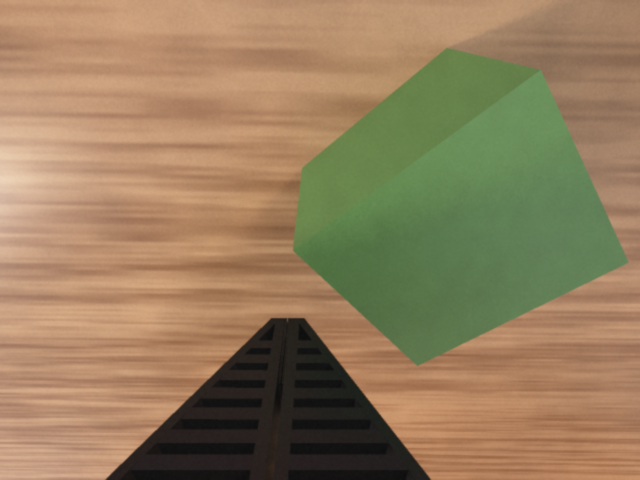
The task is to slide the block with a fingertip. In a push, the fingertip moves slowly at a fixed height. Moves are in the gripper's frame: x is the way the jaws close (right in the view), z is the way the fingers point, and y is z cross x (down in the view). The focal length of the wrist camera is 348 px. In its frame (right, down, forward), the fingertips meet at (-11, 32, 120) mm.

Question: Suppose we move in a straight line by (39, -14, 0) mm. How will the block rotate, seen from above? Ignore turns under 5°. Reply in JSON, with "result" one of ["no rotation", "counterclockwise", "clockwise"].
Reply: {"result": "counterclockwise"}
